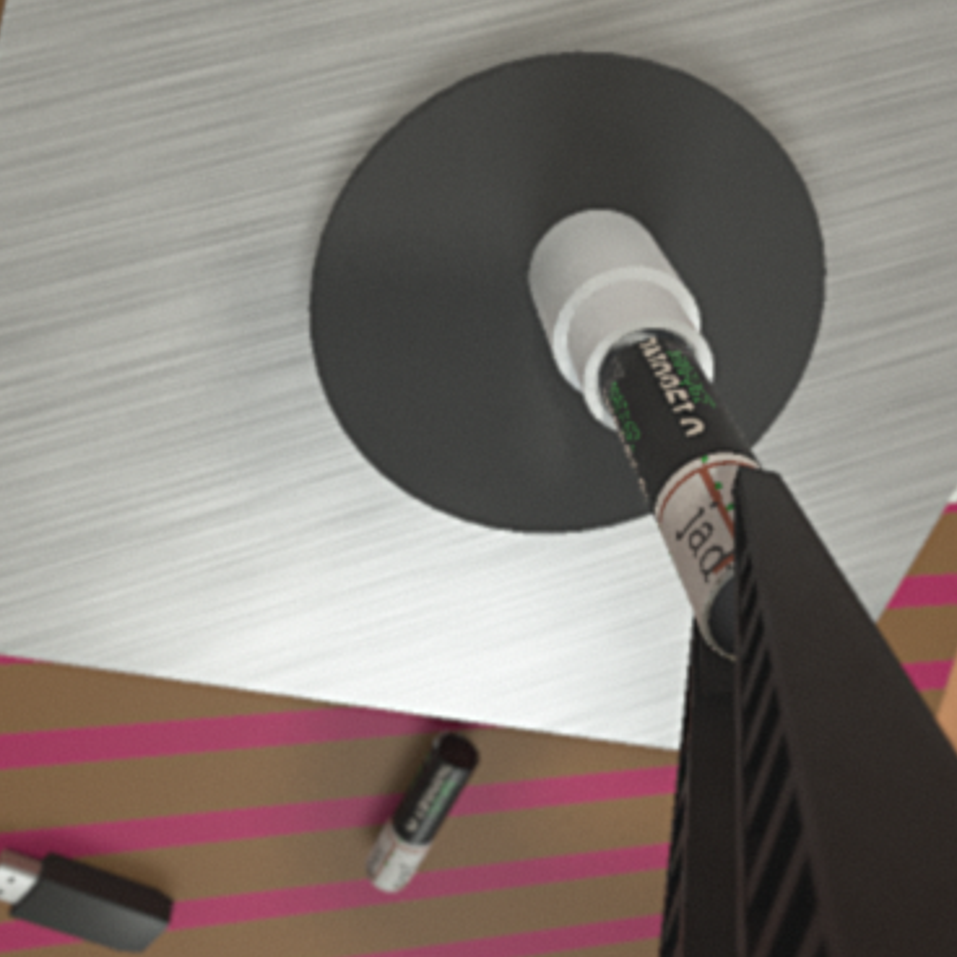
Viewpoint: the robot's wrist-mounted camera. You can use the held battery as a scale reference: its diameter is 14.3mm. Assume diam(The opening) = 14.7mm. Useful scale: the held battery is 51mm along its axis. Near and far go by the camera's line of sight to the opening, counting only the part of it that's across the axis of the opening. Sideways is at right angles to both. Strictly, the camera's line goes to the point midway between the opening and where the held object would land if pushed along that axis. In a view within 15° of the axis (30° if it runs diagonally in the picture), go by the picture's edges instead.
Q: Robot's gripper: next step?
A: It's lined up and straight, so push it straight in.
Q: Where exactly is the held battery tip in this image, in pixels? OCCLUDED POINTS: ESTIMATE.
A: [651, 381]
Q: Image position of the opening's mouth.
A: [648, 377]
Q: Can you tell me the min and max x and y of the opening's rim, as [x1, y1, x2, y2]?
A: [598, 331, 698, 421]
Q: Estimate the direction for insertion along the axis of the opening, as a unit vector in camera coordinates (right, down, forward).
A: [-0.24, -0.44, 0.86]
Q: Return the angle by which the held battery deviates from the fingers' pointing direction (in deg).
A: 15 degrees
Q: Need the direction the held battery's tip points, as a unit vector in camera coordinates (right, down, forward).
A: [-0.24, -0.44, 0.86]
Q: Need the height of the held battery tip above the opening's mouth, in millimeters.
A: 1.2 mm
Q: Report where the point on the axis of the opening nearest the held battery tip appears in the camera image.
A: [651, 381]
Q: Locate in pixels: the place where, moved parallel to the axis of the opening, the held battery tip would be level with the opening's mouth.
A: [649, 377]
